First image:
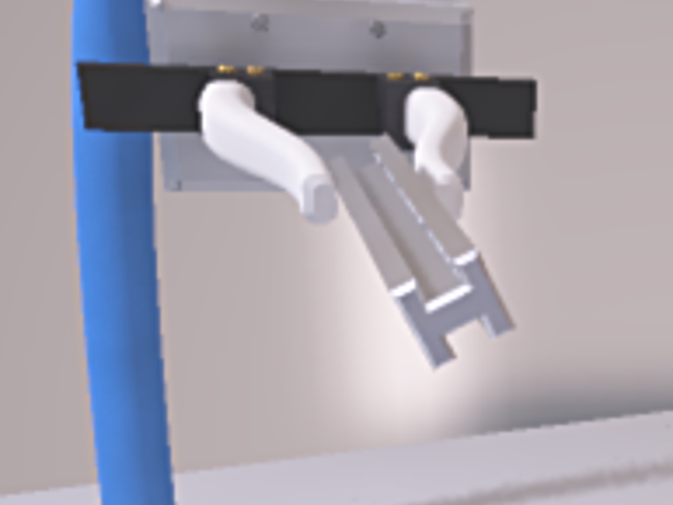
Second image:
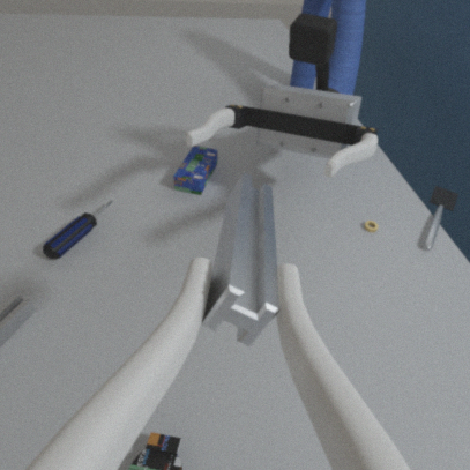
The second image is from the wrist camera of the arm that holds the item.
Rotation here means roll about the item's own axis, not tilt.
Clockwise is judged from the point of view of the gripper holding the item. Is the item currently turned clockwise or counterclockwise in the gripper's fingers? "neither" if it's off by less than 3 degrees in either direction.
clockwise

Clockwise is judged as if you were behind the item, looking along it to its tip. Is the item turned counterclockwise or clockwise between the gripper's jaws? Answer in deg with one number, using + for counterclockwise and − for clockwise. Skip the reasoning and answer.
-26

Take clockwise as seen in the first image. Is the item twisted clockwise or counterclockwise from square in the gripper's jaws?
counterclockwise

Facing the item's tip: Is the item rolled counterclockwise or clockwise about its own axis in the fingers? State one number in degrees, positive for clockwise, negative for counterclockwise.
-26
